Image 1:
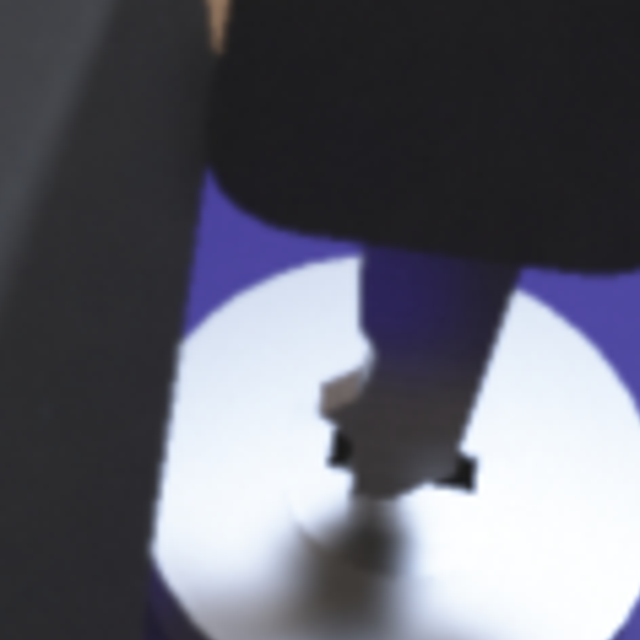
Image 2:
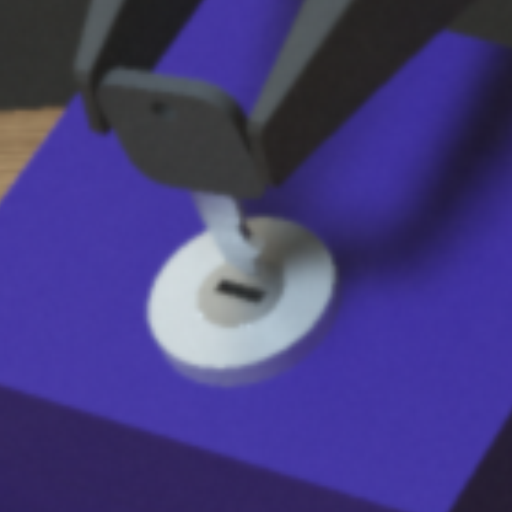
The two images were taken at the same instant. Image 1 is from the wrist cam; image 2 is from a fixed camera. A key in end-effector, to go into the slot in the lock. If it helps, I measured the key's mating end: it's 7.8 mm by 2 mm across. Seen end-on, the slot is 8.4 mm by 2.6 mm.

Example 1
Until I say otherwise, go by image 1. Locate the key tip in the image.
(370, 482)
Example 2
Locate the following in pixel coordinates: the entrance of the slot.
(403, 462)
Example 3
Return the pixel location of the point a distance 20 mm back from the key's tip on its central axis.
(443, 234)
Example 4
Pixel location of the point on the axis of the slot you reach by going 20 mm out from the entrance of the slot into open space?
(462, 226)
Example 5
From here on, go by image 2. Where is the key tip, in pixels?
(256, 271)
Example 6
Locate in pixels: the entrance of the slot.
(240, 291)
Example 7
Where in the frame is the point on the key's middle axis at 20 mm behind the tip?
(211, 186)
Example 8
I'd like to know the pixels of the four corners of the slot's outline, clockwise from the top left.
(222, 278), (268, 292), (259, 304), (213, 291)
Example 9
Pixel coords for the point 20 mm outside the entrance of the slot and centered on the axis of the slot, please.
(201, 205)
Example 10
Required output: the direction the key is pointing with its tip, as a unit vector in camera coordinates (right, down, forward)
[0.30, 0.64, 0.70]
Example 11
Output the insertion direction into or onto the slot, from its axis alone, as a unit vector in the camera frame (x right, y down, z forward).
[0.26, 0.65, 0.71]
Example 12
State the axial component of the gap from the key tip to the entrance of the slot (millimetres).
2
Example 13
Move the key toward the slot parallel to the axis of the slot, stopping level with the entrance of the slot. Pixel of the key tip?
(259, 279)
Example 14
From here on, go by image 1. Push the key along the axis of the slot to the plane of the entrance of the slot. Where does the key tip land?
(365, 503)
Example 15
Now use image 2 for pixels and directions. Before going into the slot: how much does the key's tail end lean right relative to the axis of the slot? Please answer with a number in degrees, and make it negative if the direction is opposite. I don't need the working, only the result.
-2
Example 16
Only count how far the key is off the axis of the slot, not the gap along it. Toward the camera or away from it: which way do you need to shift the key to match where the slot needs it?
Toward
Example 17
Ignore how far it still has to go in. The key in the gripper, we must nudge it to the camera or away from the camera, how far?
To the camera, 1 mm.
